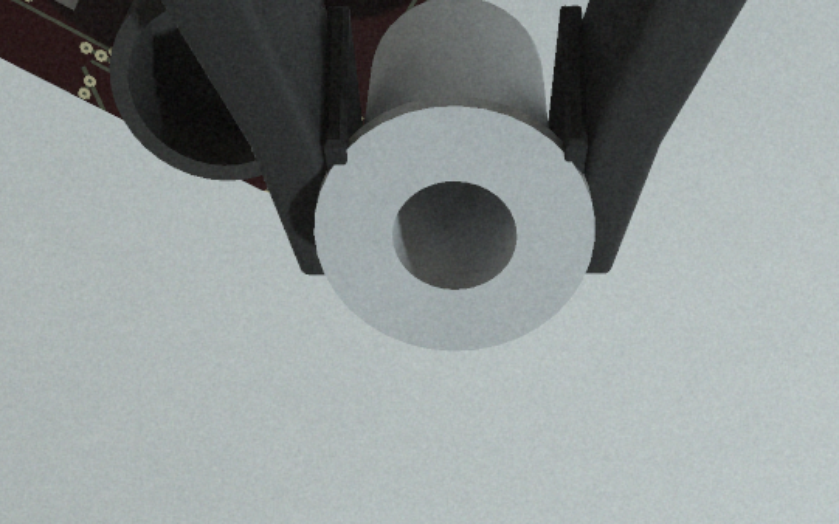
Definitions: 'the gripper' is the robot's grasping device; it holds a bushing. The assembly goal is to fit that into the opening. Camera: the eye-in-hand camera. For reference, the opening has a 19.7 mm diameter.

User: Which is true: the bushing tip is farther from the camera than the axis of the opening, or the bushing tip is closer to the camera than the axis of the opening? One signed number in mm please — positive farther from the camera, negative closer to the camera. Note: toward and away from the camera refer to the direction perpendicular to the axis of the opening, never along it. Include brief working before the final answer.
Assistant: Tip at (457, 81), opening at (215, 87)
Gap along the axis ≈ 0.3 mm
Pushed straight in, it lands at (457, 80)
Its miss has a component of 52.1 px closer to the camera
Scale that way ≈ 8.25 px/mm
Offset = 52.1 / 8.25 = 6.3 mm
So: -6.3

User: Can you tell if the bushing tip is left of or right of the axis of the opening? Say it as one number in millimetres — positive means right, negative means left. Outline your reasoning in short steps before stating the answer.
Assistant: Tip at (457, 81), opening at (215, 87)
Gap along the axis ≈ 0.3 mm
Pushed straight in, it lands at (457, 80)
Its miss has a component of 237.9 px right
Scale that way ≈ 8.9 px/mm
Offset = 237.9 / 8.9 = 26.7 mm
So: +26.7
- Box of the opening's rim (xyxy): [127, 2, 302, 164]
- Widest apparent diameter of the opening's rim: 180 px
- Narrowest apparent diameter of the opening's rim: 156 px
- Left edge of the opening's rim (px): (127, 70)
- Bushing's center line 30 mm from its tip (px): (455, 216)
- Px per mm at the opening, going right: 9.0
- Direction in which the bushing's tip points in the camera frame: [0.00, -0.65, 0.76]
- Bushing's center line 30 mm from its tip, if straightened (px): (458, 217)
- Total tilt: 1°
